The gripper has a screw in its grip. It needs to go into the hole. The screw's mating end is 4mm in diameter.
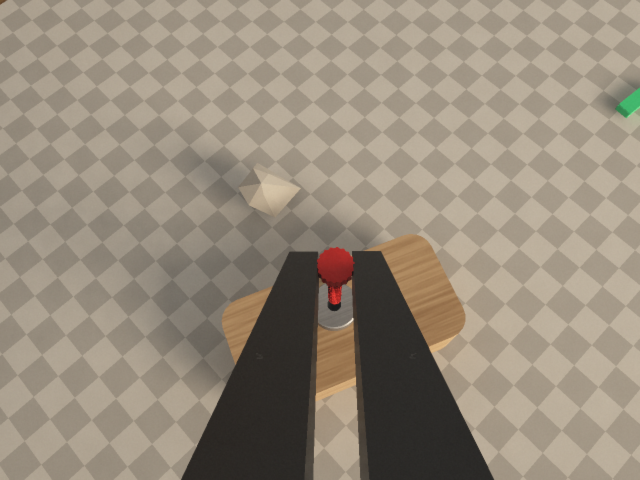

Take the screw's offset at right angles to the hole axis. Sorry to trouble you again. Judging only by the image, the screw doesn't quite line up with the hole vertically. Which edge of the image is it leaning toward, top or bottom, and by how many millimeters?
Bottom, 1.0 mm
